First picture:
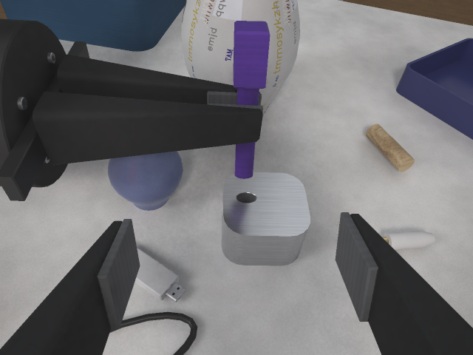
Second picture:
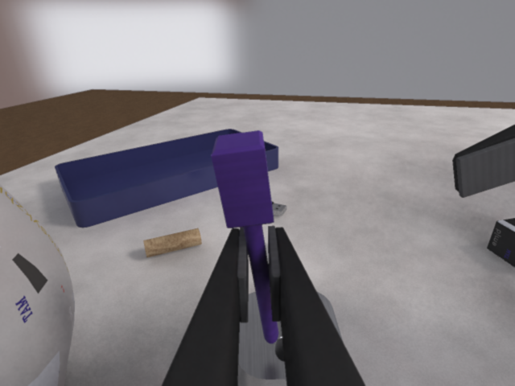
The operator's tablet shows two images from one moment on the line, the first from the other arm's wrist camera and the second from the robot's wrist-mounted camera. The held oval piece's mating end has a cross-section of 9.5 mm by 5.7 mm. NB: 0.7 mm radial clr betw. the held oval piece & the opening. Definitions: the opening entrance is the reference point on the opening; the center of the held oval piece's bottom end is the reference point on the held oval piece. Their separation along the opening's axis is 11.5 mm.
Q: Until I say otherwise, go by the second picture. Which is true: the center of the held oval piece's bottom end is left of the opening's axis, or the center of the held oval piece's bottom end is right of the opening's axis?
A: Left

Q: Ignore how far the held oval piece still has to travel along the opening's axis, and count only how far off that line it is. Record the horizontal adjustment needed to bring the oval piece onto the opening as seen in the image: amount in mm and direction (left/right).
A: 4.9 mm right

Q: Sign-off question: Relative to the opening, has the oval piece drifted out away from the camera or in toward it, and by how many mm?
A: In toward the camera, 2.6 mm

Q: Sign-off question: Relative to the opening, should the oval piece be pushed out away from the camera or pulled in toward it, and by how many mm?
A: Out away from the camera, 2.6 mm

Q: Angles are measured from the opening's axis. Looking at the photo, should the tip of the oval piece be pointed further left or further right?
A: It should be pointed further left.

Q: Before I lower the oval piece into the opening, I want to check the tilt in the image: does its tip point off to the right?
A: Yes

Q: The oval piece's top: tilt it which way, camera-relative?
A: Away from the camera.

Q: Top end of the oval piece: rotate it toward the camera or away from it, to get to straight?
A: Away
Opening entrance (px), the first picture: (246, 197)
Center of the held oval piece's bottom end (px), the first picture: (243, 175)
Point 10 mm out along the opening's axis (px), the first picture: (248, 185)
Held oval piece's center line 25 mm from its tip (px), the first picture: (245, 136)
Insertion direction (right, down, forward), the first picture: [-0.06, 0.68, 0.73]
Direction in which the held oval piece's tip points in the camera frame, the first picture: [-0.03, 0.76, 0.65]
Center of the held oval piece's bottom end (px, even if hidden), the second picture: (271, 333)
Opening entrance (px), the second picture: (283, 348)
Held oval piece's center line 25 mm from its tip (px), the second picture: (262, 284)
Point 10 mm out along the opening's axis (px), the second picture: (284, 331)
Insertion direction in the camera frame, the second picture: [0.03, 0.89, 0.45]
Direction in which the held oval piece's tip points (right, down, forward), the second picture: [0.13, 0.87, 0.47]
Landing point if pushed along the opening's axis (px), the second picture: (271, 354)
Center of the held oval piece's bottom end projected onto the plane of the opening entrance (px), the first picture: (242, 190)

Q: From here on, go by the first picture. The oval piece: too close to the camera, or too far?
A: Too far

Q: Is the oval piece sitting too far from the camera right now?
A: Yes
